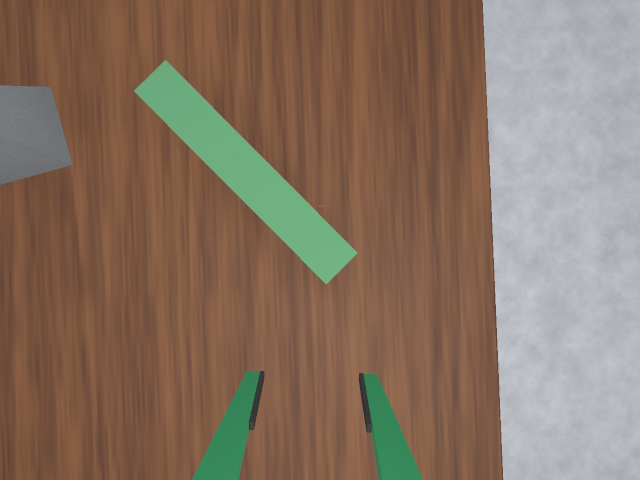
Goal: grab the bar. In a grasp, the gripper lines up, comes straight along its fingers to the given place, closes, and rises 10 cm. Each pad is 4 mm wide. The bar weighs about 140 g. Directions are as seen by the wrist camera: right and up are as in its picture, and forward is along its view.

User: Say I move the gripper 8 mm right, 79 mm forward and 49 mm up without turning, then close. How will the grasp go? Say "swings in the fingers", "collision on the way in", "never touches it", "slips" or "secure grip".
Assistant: slips
